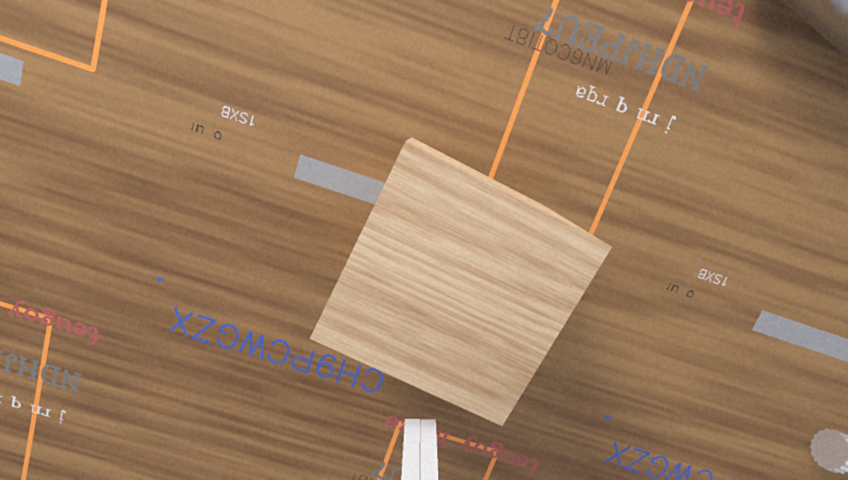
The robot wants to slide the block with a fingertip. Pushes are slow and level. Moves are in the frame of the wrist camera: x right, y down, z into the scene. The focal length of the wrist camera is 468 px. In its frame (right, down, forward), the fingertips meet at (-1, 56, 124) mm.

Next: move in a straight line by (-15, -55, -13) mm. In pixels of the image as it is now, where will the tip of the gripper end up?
(357, 242)

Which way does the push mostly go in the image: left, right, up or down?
up

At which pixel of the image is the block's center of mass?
(450, 260)

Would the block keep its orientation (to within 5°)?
No

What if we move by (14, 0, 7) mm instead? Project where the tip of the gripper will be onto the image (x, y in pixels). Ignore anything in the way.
(470, 439)

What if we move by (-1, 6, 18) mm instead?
(416, 444)

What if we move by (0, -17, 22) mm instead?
(420, 365)
